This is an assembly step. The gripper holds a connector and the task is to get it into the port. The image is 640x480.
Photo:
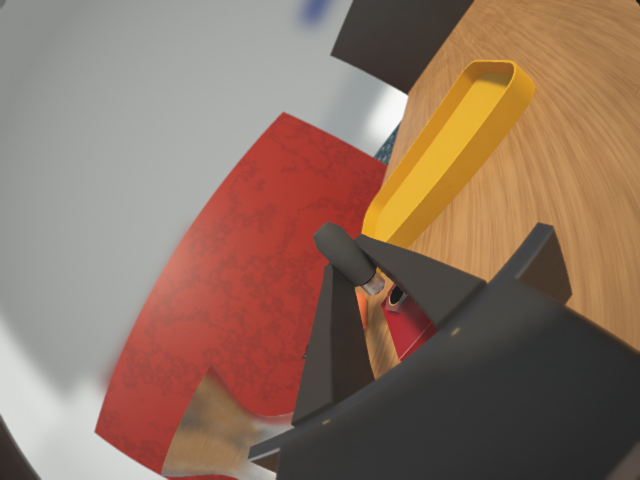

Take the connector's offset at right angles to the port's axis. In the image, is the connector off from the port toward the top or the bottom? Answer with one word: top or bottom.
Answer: bottom
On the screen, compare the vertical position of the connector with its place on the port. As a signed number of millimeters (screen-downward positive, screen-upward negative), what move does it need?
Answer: -2.9 mm
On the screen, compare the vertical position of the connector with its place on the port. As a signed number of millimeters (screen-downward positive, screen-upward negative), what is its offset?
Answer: +2.9 mm
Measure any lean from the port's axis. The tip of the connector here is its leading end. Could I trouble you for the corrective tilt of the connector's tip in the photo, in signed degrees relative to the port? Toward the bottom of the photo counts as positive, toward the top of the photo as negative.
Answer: -18°
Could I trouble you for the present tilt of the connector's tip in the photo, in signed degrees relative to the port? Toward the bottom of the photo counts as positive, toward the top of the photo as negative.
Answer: +18°
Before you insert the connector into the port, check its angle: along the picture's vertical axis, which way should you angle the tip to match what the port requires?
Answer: Up
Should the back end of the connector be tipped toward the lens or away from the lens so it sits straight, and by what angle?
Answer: Away from the lens, 4°
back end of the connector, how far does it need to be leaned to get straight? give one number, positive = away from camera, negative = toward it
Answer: +4°
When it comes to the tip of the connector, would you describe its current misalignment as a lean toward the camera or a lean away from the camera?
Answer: Away
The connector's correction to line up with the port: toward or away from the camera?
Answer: Toward
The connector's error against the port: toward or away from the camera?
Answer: Away
